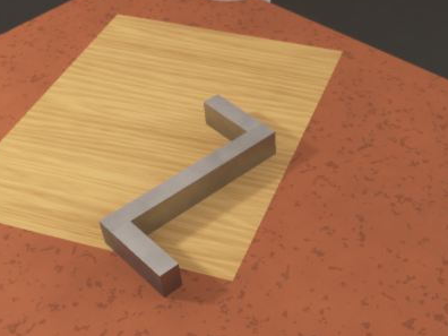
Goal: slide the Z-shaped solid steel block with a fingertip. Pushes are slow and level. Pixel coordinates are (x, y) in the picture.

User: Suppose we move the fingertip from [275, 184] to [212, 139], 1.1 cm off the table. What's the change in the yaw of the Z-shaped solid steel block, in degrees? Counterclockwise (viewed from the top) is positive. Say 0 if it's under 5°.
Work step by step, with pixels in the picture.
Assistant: In the picture, it goes mostly left.
The center of mass is at [194, 184].
The push's line passes above the center of mass.
Pushing left, above the center of mass, turns it counterclockwise.
Answer: 22
